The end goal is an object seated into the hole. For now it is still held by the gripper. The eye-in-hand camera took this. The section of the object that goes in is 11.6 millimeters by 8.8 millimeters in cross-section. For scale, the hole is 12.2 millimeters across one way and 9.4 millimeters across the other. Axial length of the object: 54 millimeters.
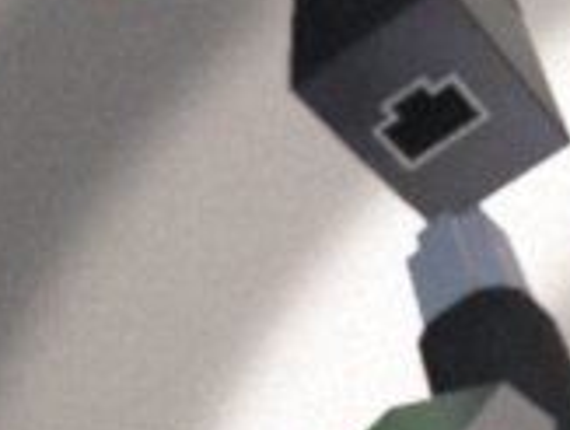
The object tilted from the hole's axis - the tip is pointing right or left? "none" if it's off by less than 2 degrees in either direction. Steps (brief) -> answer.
Tip at (456, 245)
20 mm back along its center line: (498, 368)
If it were straight, that would be at (487, 371)
The difference has a component of 11.6 px right
At about 9.37 px/mm, that's 11.6 / 9.37 = 1.2 mm
Its tail end leans asin(1.2 / 20) = 3° that way, so its tip points left
Answer: Left
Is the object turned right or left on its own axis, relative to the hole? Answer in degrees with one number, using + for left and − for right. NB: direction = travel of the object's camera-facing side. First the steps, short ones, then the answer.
Across its tip, its midline runs from (419, 270) to (494, 218)
Matched to the hole, that would run from (419, 270) to (494, 218)
So it's rolled about 0°
Answer: 0
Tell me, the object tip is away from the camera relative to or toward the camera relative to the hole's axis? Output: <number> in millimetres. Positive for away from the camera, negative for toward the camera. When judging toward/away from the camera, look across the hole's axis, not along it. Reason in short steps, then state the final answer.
Tip at (456, 245), hole at (430, 123)
Gap along the axis ≈ 18.4 mm
Pushed straight in, it lands at (435, 154)
Its miss has a component of 31.7 px away from the camera
Scale that way ≈ 5.95 px/mm
Offset = 31.7 / 5.95 = 5.3 mm
Answer: 5.3
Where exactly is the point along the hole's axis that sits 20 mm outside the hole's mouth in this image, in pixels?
(452, 221)
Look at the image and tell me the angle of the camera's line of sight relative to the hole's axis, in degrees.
36 degrees
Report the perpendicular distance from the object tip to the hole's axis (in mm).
5.3 mm
